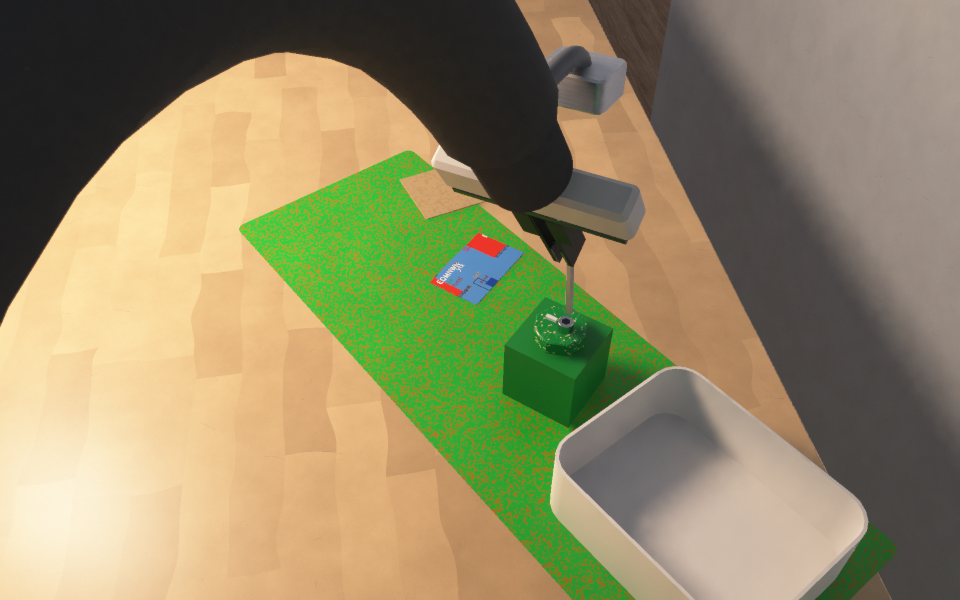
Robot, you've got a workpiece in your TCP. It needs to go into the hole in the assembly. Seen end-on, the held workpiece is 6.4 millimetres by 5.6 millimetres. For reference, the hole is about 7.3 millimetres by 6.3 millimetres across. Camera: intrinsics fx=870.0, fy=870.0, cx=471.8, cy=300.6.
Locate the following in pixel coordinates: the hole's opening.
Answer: (566, 321)
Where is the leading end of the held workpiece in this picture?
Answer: (569, 312)
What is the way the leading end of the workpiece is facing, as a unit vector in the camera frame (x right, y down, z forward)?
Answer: [0.06, 0.70, 0.71]
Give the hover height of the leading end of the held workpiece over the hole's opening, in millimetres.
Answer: 10.8 mm
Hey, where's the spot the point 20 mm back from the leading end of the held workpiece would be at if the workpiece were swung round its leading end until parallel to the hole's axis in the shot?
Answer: (571, 294)
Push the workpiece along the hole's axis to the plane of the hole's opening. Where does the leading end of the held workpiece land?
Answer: (567, 321)
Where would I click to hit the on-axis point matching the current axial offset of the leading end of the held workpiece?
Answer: (567, 312)
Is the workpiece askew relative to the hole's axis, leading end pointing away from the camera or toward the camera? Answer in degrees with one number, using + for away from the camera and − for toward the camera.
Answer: 0
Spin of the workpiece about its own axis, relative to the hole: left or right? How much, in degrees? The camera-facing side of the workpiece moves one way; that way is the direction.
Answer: Can't tell exactly from this view: somewhere between 10 degrees left and 29 degrees right. I'd look again from closer, or from another side.
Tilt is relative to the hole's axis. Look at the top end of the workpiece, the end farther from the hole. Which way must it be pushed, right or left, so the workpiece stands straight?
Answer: Right
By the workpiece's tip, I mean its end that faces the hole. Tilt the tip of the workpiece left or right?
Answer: Left
